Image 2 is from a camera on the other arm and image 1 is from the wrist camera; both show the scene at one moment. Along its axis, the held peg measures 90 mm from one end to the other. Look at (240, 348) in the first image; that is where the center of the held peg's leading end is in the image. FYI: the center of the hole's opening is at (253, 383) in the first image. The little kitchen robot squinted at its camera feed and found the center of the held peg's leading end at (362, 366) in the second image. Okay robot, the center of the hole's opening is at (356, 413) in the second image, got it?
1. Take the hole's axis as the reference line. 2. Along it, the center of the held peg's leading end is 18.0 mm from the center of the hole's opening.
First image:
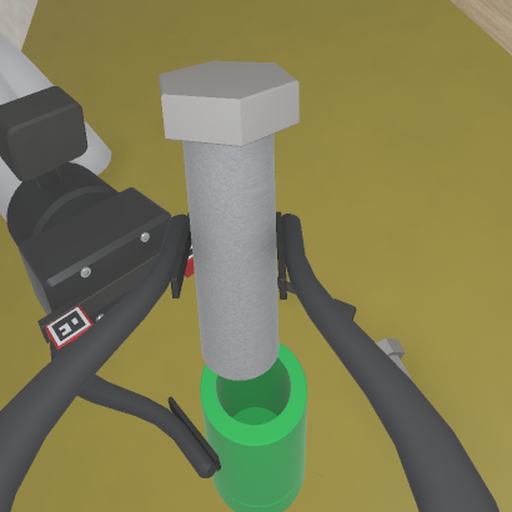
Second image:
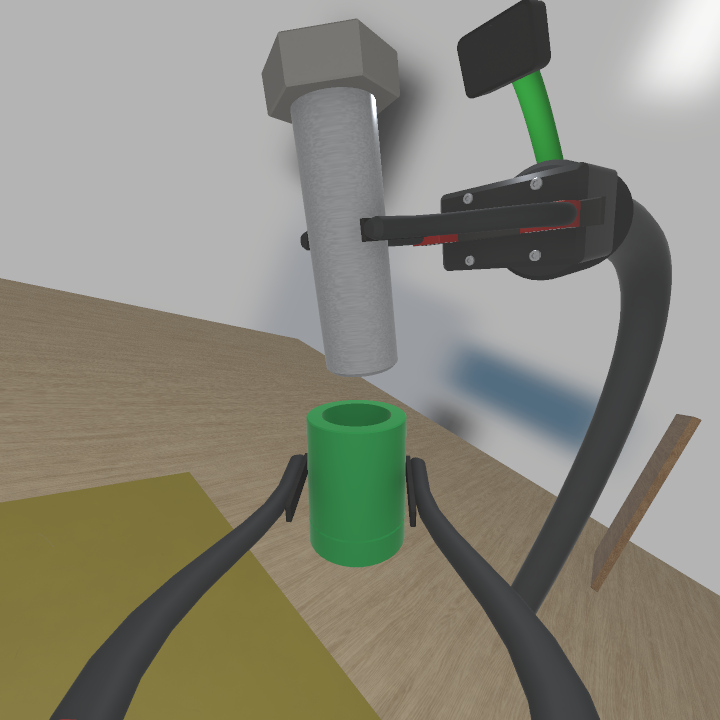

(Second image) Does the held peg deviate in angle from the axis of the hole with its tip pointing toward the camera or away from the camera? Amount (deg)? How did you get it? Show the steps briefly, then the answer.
Tip at (362, 366)
50 mm back along its center line: (345, 213)
If it were straight, that would be at (362, 215)
The difference has a component of 3.6 px toward the camera
At about 0.7 px/mm, that's 3.6 / 0.7 = 5.1 mm
Its back end leans asin(5.1 / 50) = 6° that way, so its tip points away from the camera
Final answer: away, 6°
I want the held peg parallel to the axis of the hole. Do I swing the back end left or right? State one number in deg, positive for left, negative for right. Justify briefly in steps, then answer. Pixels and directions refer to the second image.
Tip at (362, 366)
50 mm back along its center line: (345, 213)
If it were straight, that would be at (362, 215)
The difference has a component of 16.8 px left
At about 3.15 px/mm, that's 16.8 / 3.15 = 5.3 mm
Its back end leans asin(5.3 / 50) = 6° that way, so its tip points right
Final answer: -6
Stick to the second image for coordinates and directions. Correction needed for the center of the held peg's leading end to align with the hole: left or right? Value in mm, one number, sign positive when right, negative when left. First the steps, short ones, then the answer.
Tip at (362, 366), hole at (356, 413)
Gap along the axis ≈ 18.0 mm
Pushed straight in, it lands at (362, 416)
Its miss has a component of 6.2 px right
Scale that way ≈ 2.79 px/mm
Offset = 6.2 / 2.79 = 2.2 mm
Final answer: -2.2
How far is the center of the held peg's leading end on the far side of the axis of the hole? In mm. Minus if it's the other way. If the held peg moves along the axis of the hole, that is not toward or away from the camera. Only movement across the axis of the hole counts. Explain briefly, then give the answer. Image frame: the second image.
The second image: tip at (362, 366), hole at (356, 413)
The first image: tip at (240, 348), hole at (253, 383)
Let g be the gap along the axis, d the offset away from the second image's camera, and s the offset to the right in the second image
s ≈ 2.2 mm
In the second image it looks 16.2 mm out along the axis: 0.95 g + 0.32 d = 16.2
In the first image it looks 9.5 mm out along the axis: 0.51 g - 0.61 d - 0.6 s = 9.5
Solving: g = 18.0 mm, d = -2.7 mm
Final answer: -2.7
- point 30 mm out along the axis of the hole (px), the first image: (250, 324)
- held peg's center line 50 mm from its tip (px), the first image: (232, 212)
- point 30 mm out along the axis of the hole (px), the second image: (356, 331)
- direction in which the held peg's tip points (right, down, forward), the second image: [0.11, 0.96, 0.26]
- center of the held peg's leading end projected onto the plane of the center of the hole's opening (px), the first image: (242, 382)
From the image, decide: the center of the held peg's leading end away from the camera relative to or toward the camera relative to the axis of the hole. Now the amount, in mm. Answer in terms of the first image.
away, 0.5 mm
